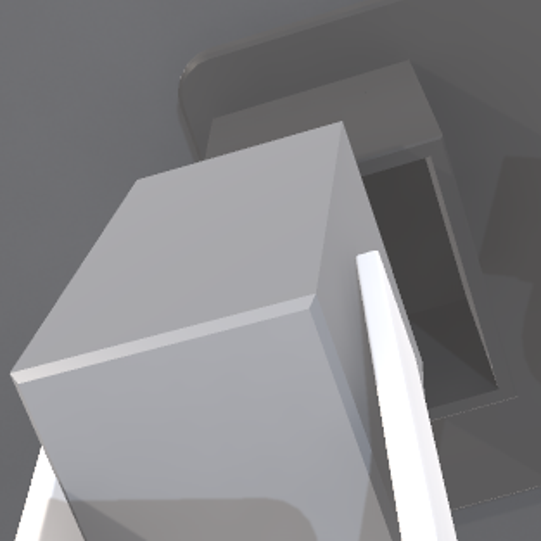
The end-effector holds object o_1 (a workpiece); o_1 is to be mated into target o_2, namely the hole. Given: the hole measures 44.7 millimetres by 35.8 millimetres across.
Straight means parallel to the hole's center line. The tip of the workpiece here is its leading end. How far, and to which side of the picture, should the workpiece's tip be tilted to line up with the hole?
6° to the left
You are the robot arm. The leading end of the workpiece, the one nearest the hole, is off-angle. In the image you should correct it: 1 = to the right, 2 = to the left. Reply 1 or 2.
2
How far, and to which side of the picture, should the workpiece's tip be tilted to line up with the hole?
6° to the left
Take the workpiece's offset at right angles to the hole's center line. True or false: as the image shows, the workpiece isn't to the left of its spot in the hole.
False
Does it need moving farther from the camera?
Yes.
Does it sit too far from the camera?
No.
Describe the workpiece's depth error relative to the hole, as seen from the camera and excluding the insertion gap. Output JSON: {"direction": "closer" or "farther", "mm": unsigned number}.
{"direction": "closer", "mm": 9.4}
